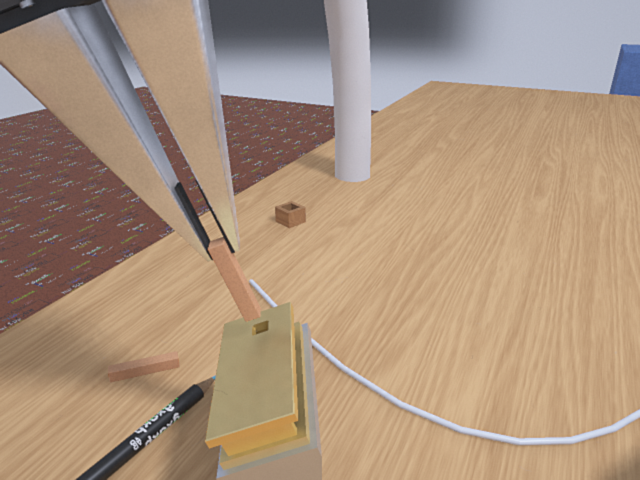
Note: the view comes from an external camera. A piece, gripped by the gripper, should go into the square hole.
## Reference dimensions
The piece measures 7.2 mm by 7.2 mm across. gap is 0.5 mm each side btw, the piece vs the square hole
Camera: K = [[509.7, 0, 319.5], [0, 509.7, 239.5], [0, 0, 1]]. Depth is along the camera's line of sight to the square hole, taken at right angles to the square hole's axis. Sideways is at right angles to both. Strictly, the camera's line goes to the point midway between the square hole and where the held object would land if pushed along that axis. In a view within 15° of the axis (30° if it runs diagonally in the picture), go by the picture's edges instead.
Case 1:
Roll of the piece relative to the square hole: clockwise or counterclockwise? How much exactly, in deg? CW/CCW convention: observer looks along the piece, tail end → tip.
Can't tell exactly from this view: probably between 19° clockwise and 9° counterclockwise. A closer look or another angle would help.

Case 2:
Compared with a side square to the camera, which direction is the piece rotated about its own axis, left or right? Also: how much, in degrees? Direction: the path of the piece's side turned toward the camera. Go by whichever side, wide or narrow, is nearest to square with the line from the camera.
Hard to tell from this view: somewhere between 30° left and 2° left. A closer look or another angle would help.

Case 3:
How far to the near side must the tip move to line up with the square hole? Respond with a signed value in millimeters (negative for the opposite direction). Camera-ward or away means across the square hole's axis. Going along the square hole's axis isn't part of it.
-1.1
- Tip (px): [253, 315]
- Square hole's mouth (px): [260, 327]
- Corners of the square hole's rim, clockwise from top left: [252, 325], [268, 319], [268, 330], [251, 336]
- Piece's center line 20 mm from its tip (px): [235, 279]
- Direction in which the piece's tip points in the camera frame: [0.33, 0.83, 0.45]
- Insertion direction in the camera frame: [0.33, 0.83, 0.45]
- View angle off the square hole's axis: 57°
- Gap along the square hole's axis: 8.2 mm
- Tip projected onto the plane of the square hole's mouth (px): [260, 329]
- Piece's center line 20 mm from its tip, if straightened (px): [235, 279]
